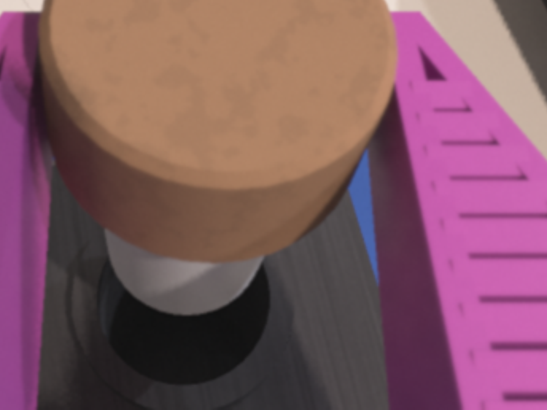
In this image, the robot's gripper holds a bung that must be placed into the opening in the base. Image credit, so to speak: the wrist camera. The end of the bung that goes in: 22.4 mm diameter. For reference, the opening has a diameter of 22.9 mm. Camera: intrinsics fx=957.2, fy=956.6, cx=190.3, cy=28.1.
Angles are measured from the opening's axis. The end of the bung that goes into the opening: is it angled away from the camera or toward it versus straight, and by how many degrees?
Toward the camera, 5°

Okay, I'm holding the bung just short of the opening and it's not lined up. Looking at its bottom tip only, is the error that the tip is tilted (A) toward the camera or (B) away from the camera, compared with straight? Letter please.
A

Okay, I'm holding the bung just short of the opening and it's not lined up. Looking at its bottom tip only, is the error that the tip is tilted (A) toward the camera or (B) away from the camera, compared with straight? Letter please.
A

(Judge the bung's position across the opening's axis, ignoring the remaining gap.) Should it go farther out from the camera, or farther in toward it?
Farther in toward the camera, 4 mm.

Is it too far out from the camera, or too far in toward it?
Too far out from the camera, 4 mm.

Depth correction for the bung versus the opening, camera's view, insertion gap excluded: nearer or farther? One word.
nearer

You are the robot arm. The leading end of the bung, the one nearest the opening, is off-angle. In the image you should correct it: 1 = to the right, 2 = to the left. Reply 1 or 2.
1

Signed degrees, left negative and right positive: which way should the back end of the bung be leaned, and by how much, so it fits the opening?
-4°

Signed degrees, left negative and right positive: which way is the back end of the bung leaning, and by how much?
+4°
